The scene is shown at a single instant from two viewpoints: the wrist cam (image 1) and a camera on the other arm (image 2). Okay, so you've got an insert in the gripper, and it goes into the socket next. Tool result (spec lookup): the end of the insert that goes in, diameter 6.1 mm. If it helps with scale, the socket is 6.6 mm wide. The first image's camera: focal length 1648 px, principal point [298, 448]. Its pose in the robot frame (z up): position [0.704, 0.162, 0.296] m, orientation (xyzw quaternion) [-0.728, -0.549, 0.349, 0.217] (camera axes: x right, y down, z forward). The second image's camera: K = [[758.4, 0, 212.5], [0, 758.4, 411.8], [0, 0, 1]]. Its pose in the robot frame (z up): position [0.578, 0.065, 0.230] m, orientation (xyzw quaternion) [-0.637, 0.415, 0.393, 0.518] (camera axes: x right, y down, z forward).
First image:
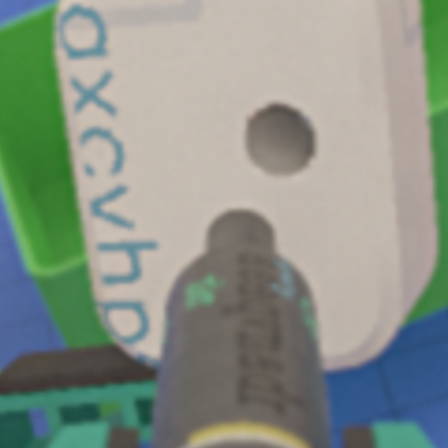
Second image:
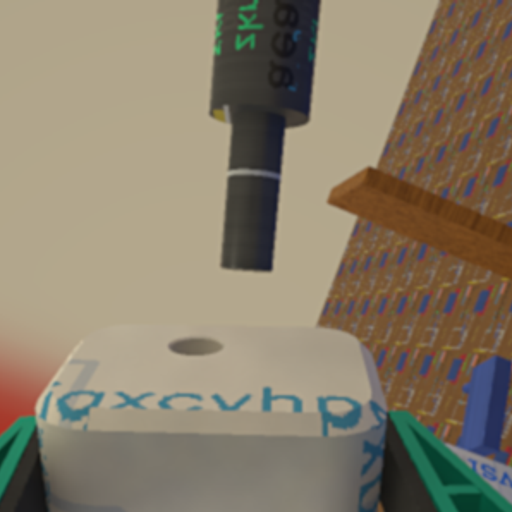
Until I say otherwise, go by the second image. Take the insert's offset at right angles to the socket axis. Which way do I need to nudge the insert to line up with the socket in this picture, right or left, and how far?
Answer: Left, 6.1 mm
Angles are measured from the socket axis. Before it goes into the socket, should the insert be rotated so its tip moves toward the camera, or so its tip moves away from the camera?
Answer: It should be rotated so its tip moves away from the camera.
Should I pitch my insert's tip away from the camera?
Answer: Yes.
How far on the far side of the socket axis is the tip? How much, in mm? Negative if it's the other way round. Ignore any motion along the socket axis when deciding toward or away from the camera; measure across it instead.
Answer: -1.8
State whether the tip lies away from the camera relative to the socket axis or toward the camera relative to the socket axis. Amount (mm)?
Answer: 1.8 mm toward
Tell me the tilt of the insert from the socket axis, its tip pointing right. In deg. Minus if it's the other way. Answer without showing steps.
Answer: -5
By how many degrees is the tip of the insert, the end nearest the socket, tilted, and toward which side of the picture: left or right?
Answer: 5° to the left
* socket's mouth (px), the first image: [279, 141]
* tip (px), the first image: [240, 242]
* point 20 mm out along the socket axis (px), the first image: [207, 201]
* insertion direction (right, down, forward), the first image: [0.26, -0.39, 0.88]
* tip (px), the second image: [246, 270]
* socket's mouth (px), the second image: [196, 345]
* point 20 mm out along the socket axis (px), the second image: [192, 178]
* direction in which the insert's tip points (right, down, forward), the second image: [-0.08, 0.99, 0.15]
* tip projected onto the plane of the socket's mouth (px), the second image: [245, 349]
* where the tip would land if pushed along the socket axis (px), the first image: [273, 211]
